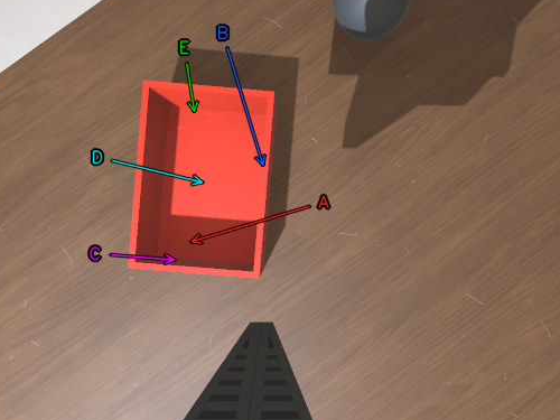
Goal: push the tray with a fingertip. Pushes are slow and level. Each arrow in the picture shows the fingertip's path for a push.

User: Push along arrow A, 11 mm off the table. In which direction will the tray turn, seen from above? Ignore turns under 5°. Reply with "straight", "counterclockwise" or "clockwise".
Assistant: clockwise
